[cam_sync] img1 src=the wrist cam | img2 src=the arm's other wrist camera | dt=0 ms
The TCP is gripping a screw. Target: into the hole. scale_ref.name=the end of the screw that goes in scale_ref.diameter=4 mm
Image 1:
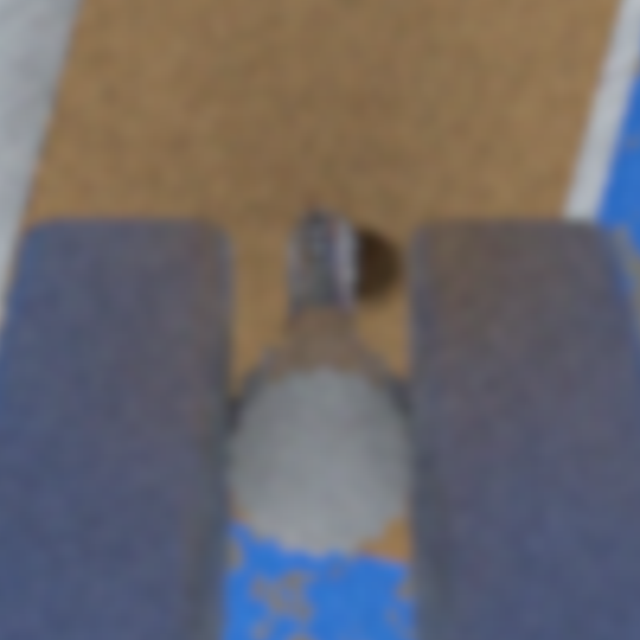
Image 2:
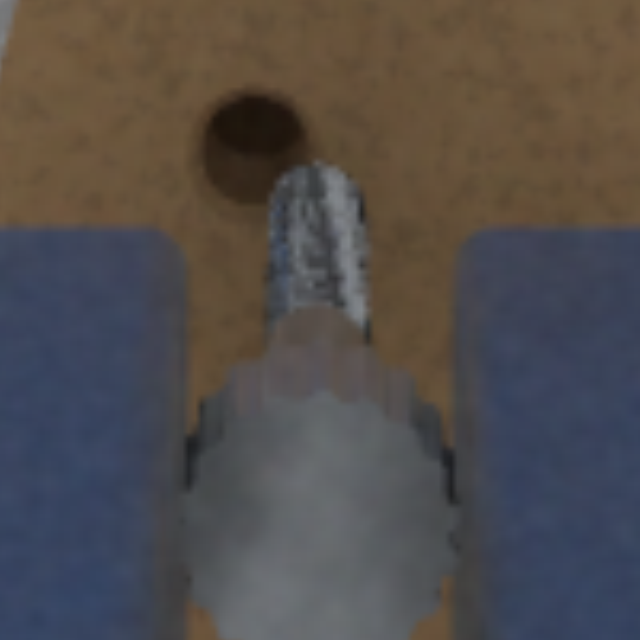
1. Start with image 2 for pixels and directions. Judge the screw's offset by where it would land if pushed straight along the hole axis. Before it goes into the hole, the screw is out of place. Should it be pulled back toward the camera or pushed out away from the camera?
Pulled back
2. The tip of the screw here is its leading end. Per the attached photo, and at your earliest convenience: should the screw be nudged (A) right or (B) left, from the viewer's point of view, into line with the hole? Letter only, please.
B
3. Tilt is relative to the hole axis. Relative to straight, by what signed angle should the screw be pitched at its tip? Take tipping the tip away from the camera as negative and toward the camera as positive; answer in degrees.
-2.0°
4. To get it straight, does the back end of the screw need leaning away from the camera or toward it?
Toward the camera
